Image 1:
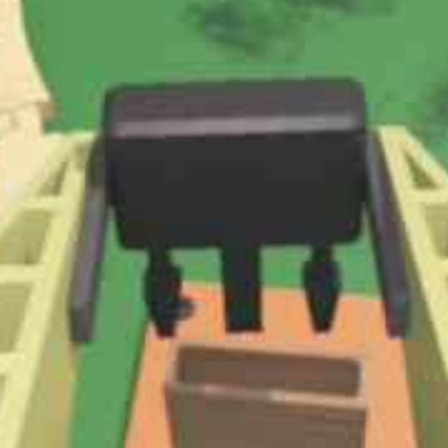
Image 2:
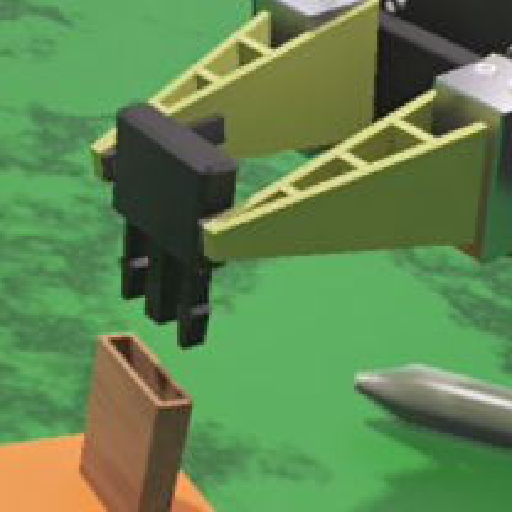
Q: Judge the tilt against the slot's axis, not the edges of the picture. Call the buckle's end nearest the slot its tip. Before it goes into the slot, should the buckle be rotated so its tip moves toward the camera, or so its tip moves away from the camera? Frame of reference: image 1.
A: It should be rotated so its tip moves away from the camera.
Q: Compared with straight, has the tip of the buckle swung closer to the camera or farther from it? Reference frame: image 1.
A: closer
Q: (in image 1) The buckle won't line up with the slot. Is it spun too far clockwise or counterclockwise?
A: It's spun 7° too far counterclockwise.
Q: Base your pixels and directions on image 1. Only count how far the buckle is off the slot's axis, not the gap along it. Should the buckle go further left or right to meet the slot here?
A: right
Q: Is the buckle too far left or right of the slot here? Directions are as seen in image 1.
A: left
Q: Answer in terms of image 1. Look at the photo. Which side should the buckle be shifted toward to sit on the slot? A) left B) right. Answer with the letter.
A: B
